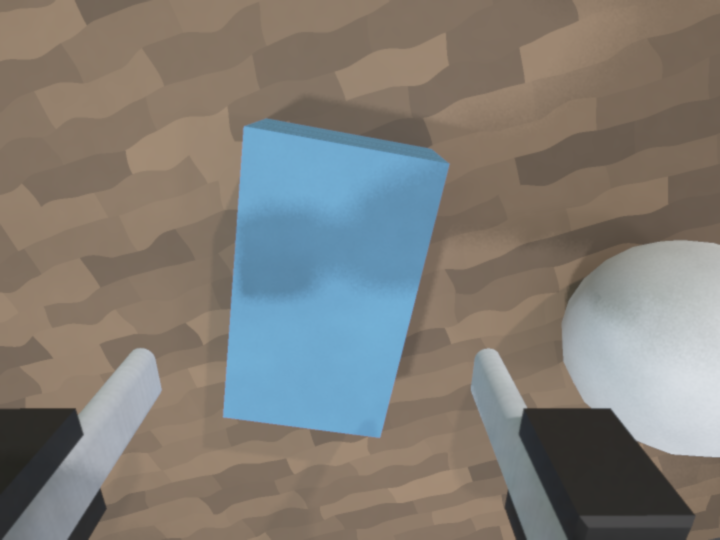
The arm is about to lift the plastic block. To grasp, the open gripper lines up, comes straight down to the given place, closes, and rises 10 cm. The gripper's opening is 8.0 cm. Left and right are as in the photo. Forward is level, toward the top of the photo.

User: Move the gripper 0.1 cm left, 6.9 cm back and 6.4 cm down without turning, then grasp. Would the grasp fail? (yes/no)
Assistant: yes

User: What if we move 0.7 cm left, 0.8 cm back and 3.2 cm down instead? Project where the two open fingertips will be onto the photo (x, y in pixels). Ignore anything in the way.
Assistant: (184, 332) and (424, 333)

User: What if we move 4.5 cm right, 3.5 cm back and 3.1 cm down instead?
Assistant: (340, 399) and (565, 399)

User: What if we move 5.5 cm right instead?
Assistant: (372, 369) and (681, 369)

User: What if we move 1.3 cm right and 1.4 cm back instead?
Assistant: (218, 413) and (514, 413)
